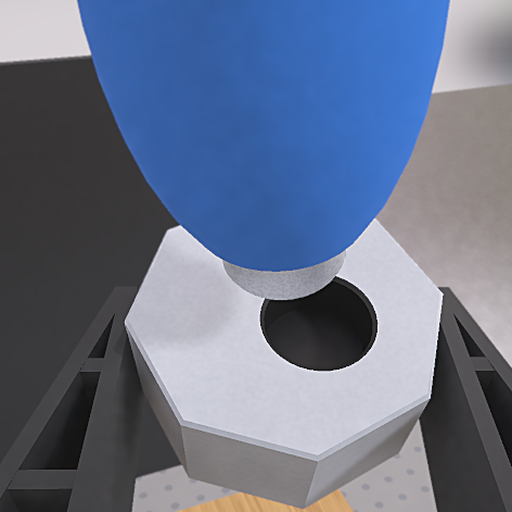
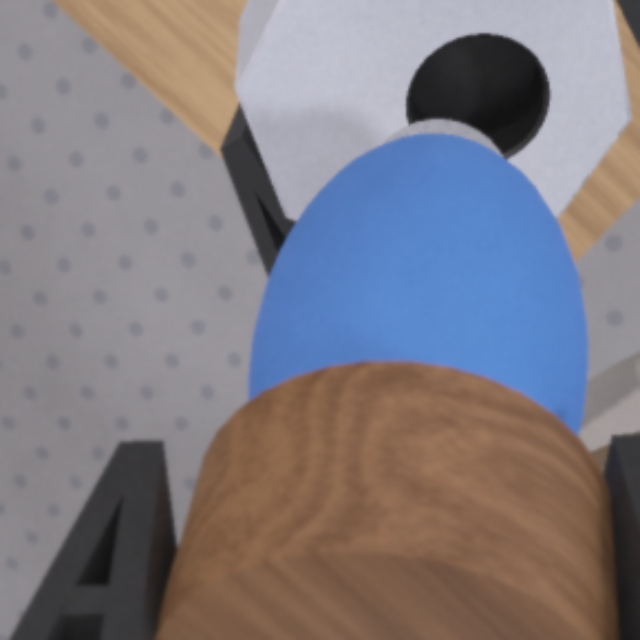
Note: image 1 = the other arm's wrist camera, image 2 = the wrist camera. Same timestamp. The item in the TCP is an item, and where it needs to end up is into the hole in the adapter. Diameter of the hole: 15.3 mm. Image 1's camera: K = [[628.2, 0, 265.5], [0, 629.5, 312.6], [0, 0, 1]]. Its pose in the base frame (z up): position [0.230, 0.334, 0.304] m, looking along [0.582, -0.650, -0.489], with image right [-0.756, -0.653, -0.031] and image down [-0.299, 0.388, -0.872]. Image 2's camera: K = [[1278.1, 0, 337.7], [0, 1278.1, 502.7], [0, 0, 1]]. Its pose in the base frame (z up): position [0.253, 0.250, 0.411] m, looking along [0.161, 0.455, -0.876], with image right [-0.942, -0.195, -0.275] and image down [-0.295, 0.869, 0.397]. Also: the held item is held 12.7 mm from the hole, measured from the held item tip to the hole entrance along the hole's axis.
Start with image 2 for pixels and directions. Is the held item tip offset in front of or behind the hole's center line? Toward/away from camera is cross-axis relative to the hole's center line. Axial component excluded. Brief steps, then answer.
Image 2: tip at [438, 180], hole at [477, 103]
Image 1: tip at [283, 254], hole at [318, 319]
Let g be the gap along the axis, d the offset away from image 2's camera, and s the offset to the right in image 2
s ≈ -5.7 mm
In image 2 it looks 6.8 mm out along the axis: 0.47 g + 0.88 d + 0.03 s = 6.8
In image 1 it looks 6.9 mm out along the axis: 0.57 g - 0.82 d - 0.1 s = 6.9
Solving: g = 12.7 mm, d = 1.1 mm
=> Behind
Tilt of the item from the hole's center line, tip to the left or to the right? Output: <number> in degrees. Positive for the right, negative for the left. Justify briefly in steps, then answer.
Tip at [438, 180]
50 mm back along its center line: [402, 508]
If it were straight, that would be at [487, 506]
The difference has a component of 83.7 px to the left
At about 12.42 px/mm, that's 83.7 / 12.42 = 6.7 mm
Its back end leans asin(6.7 / 50) = 8° that way, so its tip points to the right
=> 8
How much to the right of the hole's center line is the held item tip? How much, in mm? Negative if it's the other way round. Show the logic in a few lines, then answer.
Tip at [438, 180], hole at [477, 103]
Gap along the axis ≈ 12.7 mm
Pushed straight in, it lands at [429, 122]
Its miss has a component of 50.6 px to the left
Scale that way ≈ 8.82 px/mm
Offset = 50.6 / 8.82 = 5.7 mm
=> -5.7
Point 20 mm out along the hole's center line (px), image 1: [339, 220]
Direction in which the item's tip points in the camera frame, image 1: [0.07, 0.62, 0.78]
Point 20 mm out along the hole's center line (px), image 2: [497, 197]
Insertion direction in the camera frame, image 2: [-0.02, -0.70, 0.71]
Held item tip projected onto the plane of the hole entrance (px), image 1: [277, 313]
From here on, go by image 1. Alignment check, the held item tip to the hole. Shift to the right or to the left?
Right
